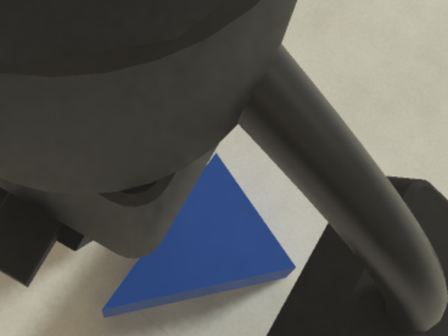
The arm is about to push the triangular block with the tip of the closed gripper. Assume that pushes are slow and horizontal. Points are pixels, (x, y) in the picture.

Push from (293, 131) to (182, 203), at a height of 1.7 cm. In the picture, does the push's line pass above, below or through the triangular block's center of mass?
Above it

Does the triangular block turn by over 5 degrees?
Yes
